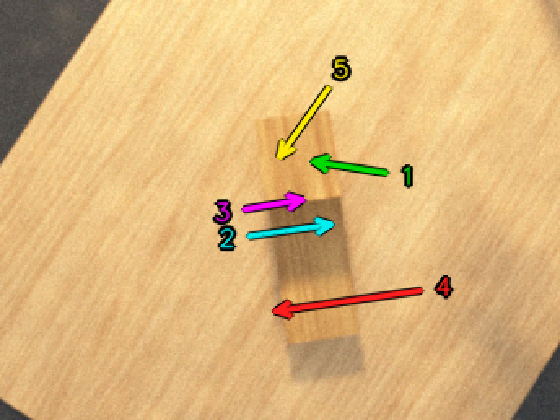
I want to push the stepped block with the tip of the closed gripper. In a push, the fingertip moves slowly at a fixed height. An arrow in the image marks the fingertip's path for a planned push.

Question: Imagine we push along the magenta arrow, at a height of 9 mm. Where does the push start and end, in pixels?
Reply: From (244, 209) to (302, 199)

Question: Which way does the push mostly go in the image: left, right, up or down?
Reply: right

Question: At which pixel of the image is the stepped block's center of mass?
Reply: (304, 199)

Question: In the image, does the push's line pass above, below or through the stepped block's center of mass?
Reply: Through it

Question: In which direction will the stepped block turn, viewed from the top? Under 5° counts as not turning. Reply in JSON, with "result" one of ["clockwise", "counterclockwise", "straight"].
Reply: {"result": "straight"}
